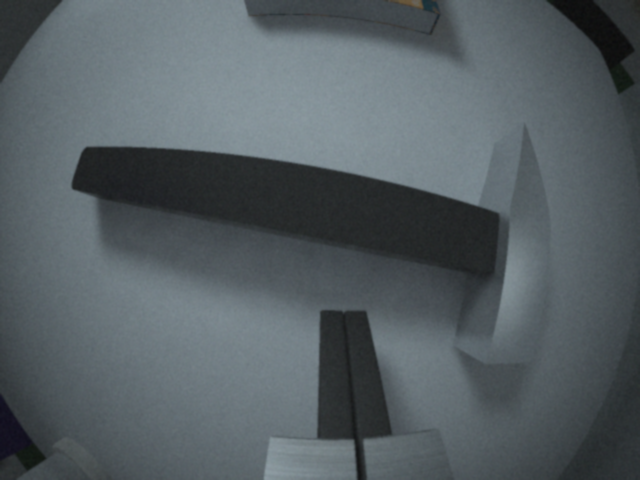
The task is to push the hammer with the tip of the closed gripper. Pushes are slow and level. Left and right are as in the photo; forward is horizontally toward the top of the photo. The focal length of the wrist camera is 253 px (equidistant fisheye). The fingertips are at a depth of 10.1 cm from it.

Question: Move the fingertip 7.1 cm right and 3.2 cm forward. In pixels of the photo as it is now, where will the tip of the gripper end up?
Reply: (485, 242)

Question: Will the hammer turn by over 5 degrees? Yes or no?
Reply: Yes
